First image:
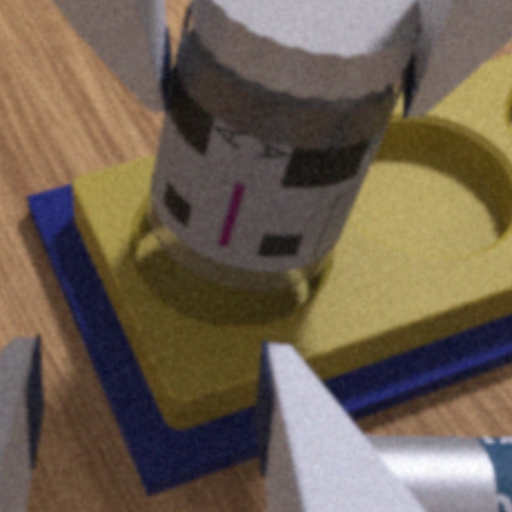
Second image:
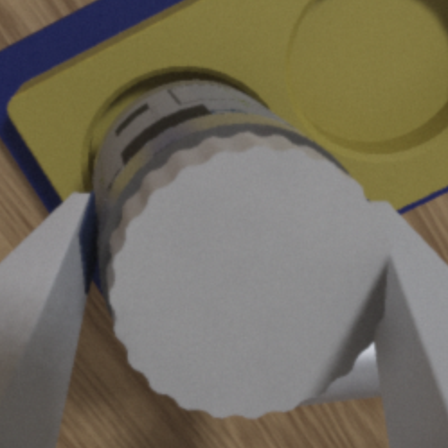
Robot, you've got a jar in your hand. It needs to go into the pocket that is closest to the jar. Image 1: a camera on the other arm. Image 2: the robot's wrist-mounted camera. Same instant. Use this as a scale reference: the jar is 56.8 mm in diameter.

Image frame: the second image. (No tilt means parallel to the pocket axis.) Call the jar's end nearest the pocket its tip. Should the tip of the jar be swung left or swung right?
It should be swung right.
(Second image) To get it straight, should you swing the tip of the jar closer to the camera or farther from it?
closer
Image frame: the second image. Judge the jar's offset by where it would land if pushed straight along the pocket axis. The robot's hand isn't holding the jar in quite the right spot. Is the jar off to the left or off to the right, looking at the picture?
It's off to the right.
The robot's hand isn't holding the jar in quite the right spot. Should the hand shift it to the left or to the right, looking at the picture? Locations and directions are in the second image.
It should shift it to the left.
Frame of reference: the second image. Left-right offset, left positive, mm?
-1.9 mm
